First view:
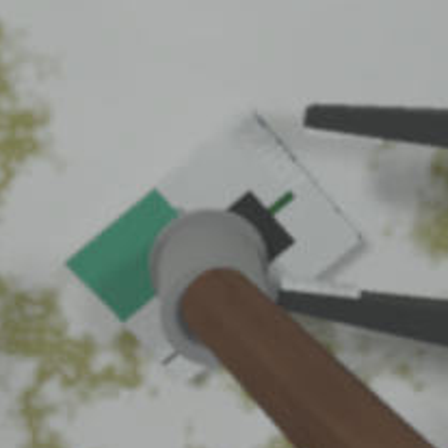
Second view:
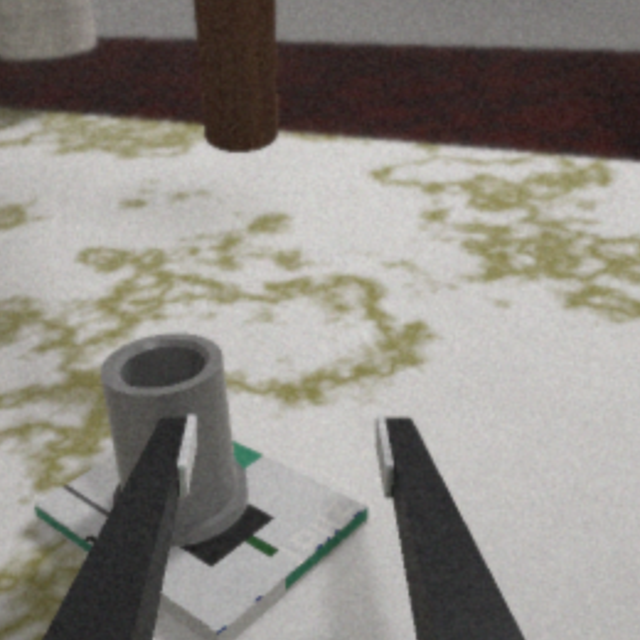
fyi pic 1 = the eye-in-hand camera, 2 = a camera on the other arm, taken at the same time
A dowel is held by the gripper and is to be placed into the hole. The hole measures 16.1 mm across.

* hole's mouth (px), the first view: (217, 315)
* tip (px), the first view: (218, 302)
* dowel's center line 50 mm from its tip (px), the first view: (337, 423)
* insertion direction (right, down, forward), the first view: [-0.20, -0.31, 0.93]
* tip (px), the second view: (241, 133)
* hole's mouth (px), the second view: (161, 362)
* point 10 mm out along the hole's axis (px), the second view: (154, 315)
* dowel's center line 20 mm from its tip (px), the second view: (235, 24)
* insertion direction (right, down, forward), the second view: [0.07, 0.92, 0.39]
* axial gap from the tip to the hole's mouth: 41.7 mm
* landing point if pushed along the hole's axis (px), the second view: (261, 344)
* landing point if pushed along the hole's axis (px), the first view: (206, 227)
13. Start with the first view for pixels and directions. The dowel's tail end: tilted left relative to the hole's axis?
no
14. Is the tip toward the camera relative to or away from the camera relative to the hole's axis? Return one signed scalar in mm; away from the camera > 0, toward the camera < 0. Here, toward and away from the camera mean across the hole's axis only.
-19.3
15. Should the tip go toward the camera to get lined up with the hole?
no
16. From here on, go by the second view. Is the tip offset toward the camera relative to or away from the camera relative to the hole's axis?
away
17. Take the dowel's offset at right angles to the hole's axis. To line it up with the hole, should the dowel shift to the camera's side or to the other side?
the camera's side
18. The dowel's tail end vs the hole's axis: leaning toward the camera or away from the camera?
toward
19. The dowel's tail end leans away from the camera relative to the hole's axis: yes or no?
no
